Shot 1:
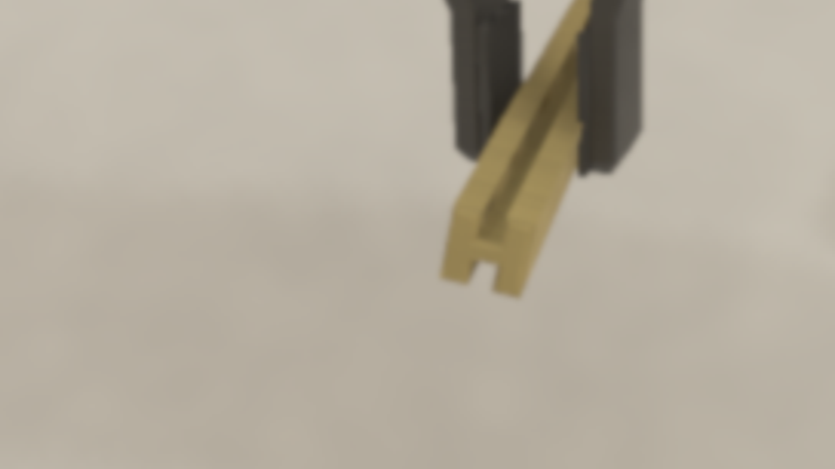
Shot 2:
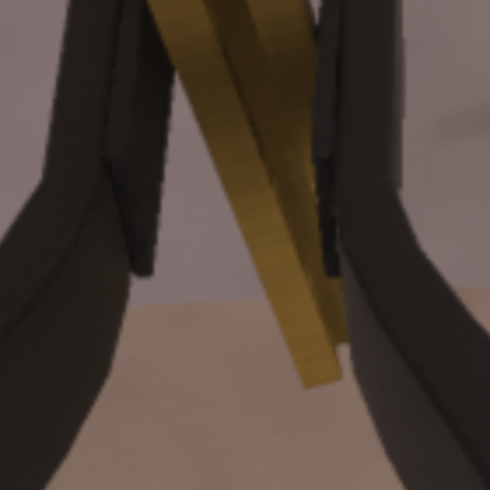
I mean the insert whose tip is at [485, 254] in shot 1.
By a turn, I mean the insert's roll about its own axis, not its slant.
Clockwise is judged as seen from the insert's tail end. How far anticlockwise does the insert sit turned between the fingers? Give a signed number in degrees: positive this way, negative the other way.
+12
